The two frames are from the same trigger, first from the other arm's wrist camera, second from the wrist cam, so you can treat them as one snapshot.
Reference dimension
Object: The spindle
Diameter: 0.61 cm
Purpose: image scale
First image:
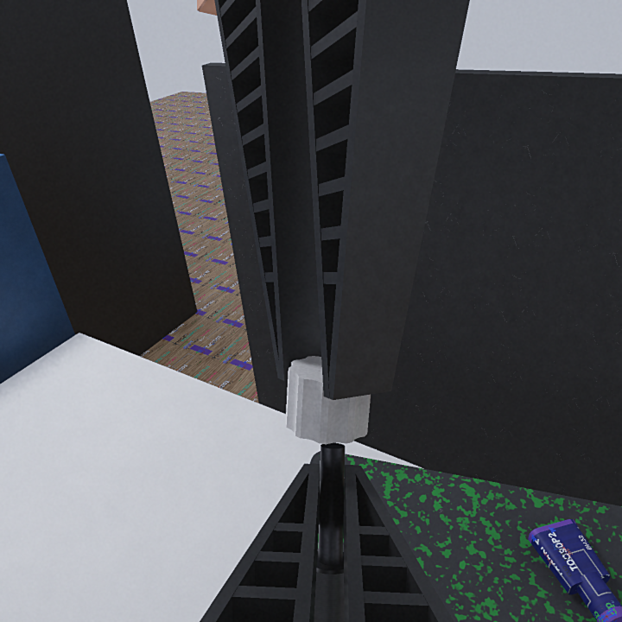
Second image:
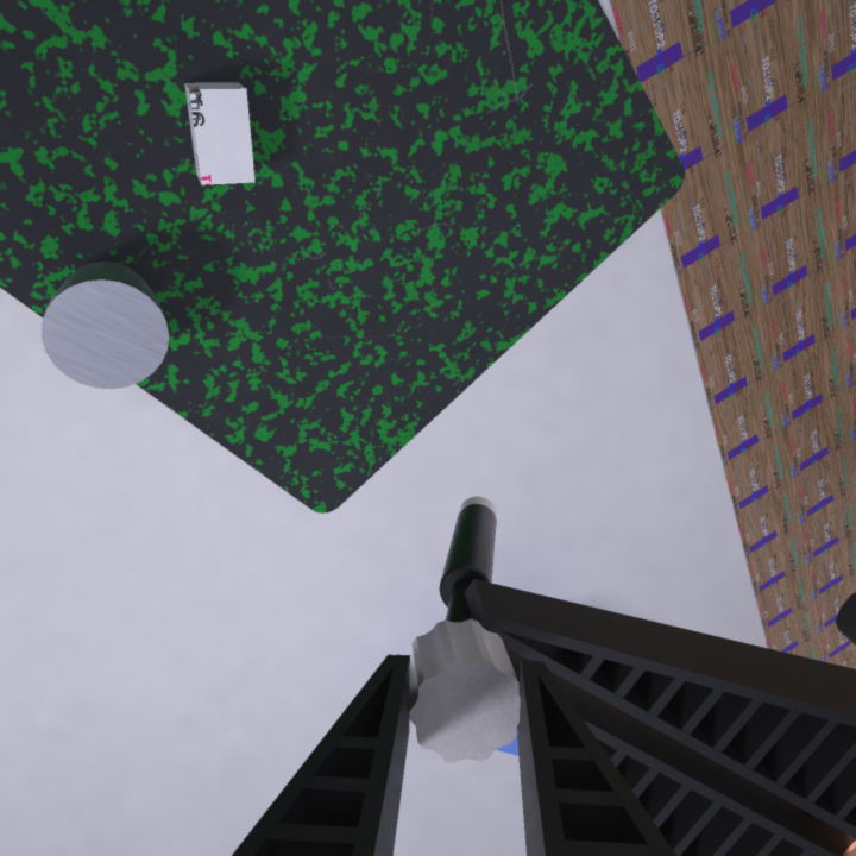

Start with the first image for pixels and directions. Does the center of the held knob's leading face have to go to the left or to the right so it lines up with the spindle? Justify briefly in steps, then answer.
Leading end at (327, 424), spindle at (332, 445)
Gap along the axis ≈ 5.5 mm
Pushed straight on, it lands at (326, 447)
Its miss has a component of 6.3 px to the left
Scale that way ≈ 4.02 px/mm
Offset = 6.3 / 4.02 = 1.6 mm
Answer: right
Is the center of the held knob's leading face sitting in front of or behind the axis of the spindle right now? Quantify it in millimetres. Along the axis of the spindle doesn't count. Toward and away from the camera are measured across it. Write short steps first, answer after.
The first image: leading end at (327, 424), spindle at (332, 445)
The second image: leading end at (456, 666), spindle at (456, 643)
Let g be the gap along the axis, d the offset away from the first image's camera, and s the offset to the right in the first image
s ≈ -1.6 mm
In the first image it looks 4.9 mm out along the axis: 0.97 g + 0.24 d = 4.9
In the second image it looks 0.8 mm across the axis (right is positive): -0.92 d + 0.4 s = 0.8
Solving: g = 5.4 mm, d = -1.6 mm
Answer: in front, 1.6 mm
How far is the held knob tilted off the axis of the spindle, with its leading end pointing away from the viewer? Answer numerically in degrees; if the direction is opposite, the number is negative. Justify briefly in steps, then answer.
If it were straight, the held knob would be seen about 78° from end-on
It's seen about 65° from end-on
Its back end leans 78 - 65 = 13° toward the viewer, so its leading end points away from the viewer
Answer: 13
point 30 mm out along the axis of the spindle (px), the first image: (335, 326)
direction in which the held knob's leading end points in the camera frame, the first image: [-0.06, 0.97, 0.22]
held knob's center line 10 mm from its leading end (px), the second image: (464, 697)
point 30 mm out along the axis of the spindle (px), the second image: (442, 726)
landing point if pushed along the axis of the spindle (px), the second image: (458, 653)
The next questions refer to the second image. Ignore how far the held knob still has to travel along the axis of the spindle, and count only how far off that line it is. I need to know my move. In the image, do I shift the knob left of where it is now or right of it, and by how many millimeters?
Left of it, 0.8 mm
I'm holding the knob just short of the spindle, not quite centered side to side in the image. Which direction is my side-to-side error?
Rightward.
